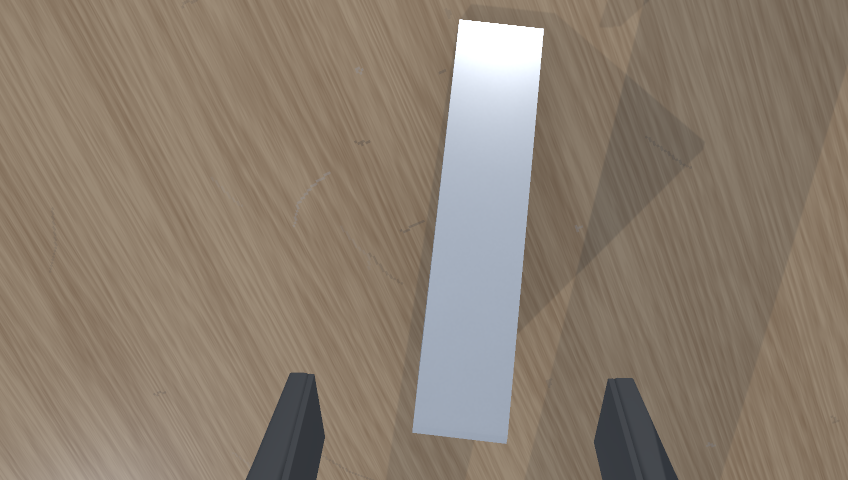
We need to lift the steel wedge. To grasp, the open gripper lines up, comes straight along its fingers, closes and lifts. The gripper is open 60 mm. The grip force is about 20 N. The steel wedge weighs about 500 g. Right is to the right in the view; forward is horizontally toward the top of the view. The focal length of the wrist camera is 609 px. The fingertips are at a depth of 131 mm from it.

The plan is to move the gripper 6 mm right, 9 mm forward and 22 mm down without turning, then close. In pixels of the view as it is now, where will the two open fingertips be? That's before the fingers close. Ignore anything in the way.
(361, 329) and (607, 332)

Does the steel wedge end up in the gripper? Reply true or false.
false
